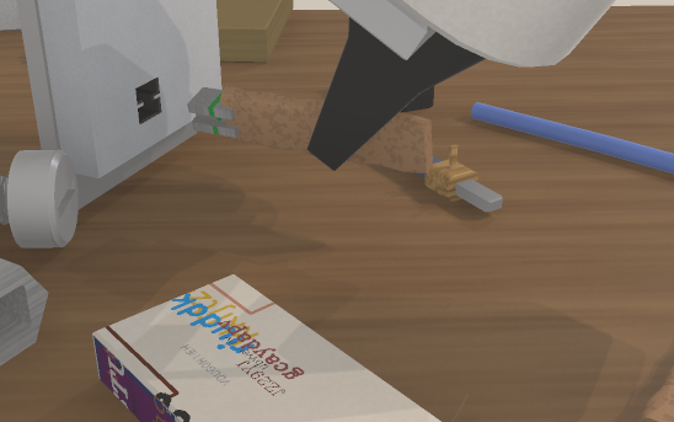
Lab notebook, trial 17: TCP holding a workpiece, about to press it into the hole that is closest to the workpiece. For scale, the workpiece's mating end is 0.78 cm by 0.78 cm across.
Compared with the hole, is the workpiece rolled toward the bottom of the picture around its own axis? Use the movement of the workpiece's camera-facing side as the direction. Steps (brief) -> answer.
Across its tip, its midline runs from (194, 95) to (200, 121)
Matched to the hole, that would run from (196, 93) to (198, 123)
So it's rolled about 14° toward the bottom of the picture
Final answer: yes

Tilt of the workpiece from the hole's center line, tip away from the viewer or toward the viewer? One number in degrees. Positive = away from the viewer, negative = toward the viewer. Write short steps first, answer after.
If it were straight, the workpiece would be seen about 58° from end-on
It's seen about 59° from end-on
Its rear end leans 59 - 58 = 1° away from the viewer, so its tip points toward the viewer
Final answer: -1

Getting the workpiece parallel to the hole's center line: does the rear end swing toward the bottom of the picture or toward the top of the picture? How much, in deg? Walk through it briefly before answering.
Tip at (197, 108)
50 mm back along its center line: (385, 139)
If it were straight, that would be at (384, 140)
The difference has a component of 0.9 px toward the top of the picture
At about 4.41 px/mm, that's 0.9 / 4.41 = 0.2 mm
Its rear end leans asin(0.2 / 50) = 0° that way
Final answer: 0°

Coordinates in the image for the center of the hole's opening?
(148, 100)

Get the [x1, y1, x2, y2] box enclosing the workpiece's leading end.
[186, 88, 208, 128]

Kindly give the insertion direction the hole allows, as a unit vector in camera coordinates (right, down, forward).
[-0.91, -0.18, 0.38]

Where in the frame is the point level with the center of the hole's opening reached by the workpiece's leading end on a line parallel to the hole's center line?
(145, 99)
